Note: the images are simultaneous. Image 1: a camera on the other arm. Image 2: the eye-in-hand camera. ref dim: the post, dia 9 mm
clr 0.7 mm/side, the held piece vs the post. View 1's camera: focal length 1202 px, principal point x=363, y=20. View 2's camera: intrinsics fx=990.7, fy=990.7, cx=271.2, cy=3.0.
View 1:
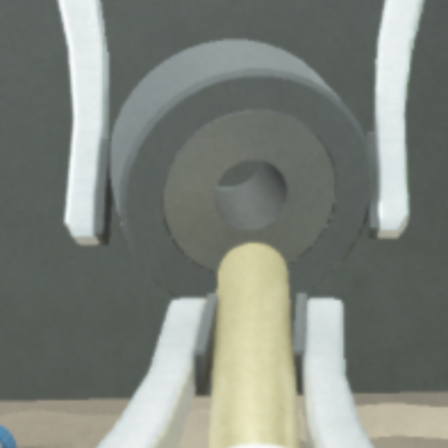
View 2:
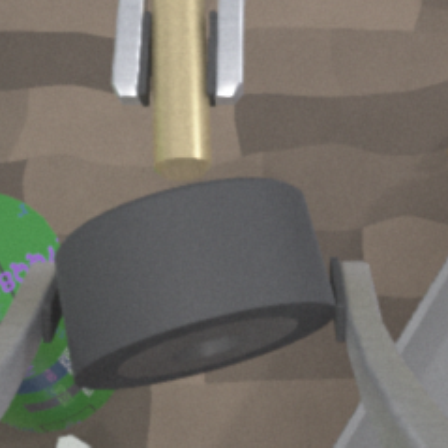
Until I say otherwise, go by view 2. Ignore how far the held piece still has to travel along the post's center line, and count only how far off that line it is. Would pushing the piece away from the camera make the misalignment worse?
No
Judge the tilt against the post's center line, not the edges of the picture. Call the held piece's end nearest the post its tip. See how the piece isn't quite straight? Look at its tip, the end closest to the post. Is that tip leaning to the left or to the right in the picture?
Left
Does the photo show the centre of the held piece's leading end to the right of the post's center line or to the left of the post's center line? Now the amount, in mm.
Left, 0.5 mm
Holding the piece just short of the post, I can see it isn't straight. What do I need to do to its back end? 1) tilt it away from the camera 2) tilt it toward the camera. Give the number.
1
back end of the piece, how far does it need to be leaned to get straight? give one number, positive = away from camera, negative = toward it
+2°
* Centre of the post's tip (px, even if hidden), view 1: x=253, y=272
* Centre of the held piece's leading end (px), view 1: x=251, y=195
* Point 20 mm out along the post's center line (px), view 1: x=252, y=215
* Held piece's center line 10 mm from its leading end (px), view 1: x=238, y=170
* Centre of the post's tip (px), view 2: x=183, y=173
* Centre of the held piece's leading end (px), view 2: x=181, y=227
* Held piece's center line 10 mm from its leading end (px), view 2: x=197, y=296
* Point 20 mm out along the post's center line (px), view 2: x=186, y=306
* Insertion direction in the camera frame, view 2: [-0.07, -0.88, 0.47]
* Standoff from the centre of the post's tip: 10.3 mm
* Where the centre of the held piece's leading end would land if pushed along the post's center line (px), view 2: x=179, y=158
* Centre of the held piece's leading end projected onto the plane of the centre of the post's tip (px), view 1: x=251, y=223
